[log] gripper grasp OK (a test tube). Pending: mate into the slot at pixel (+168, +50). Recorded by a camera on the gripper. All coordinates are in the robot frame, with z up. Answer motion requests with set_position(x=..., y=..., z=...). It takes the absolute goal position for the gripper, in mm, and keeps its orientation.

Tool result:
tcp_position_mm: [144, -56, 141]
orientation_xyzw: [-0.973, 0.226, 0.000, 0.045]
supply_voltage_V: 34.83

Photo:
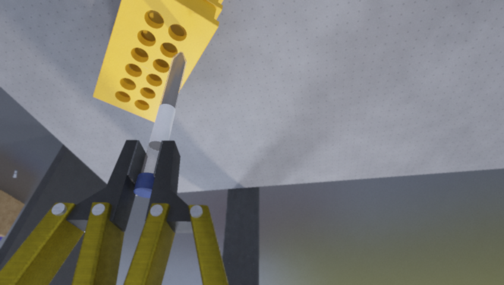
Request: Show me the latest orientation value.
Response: [-0.973, 0.226, 0.000, 0.045]
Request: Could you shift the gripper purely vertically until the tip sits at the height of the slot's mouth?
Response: set_position(x=144, y=-56, z=126)
